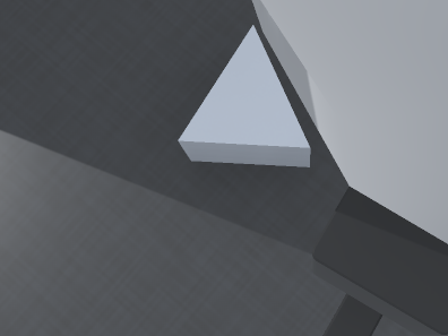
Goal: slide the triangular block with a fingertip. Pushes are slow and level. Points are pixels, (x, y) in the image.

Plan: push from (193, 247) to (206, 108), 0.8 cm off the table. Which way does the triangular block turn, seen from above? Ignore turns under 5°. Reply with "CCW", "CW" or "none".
CW
